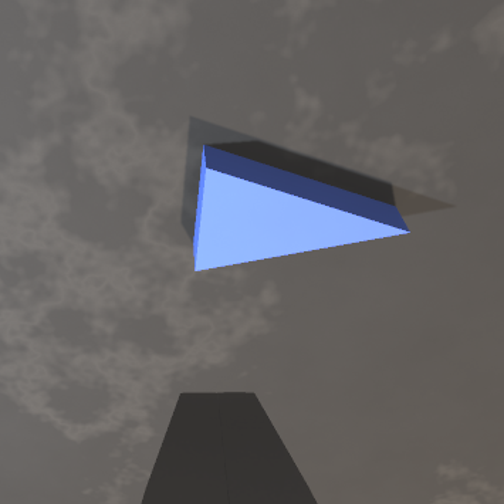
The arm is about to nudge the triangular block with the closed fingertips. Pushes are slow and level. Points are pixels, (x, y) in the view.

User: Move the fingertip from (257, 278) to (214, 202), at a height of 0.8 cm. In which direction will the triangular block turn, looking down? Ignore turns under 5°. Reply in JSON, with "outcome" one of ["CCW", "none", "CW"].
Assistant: {"outcome": "CW"}
